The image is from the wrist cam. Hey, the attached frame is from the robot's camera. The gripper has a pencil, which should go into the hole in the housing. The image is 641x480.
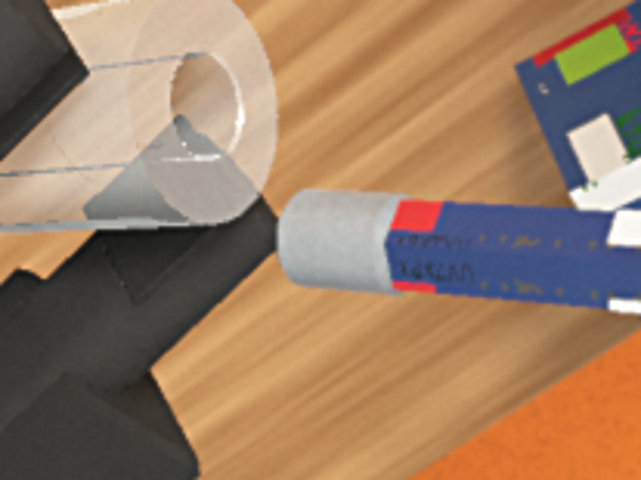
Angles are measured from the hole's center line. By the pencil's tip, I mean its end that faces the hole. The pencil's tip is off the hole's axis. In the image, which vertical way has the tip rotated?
Up
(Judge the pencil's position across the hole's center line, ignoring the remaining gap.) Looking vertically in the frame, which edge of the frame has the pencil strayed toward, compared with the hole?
The bottom edge
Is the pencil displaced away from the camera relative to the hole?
No
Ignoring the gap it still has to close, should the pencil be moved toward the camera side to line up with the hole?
No
